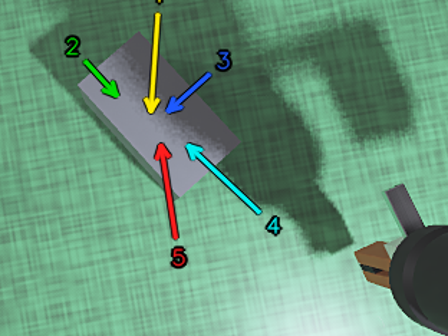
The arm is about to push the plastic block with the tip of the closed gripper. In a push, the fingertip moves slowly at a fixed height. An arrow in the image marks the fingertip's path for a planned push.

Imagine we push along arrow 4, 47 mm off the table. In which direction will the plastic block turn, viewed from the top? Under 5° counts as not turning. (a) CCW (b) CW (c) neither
c
